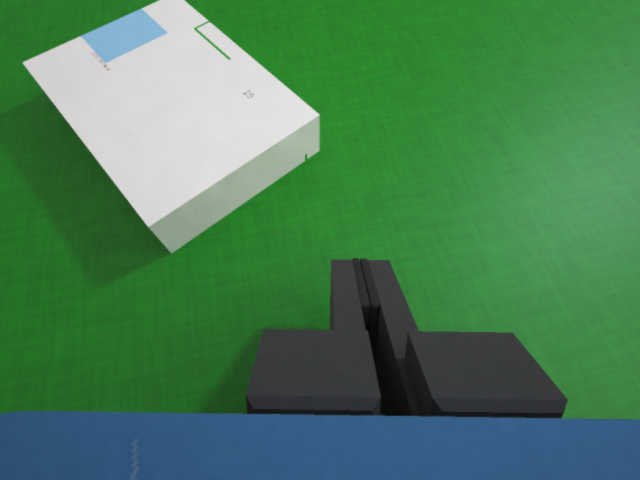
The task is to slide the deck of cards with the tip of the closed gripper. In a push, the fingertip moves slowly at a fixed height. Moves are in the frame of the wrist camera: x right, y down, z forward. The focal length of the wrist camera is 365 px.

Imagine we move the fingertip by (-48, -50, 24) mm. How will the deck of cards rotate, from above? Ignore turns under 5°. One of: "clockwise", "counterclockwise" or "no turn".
no turn

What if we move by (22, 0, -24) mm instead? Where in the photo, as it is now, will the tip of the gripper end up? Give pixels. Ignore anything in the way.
(479, 314)
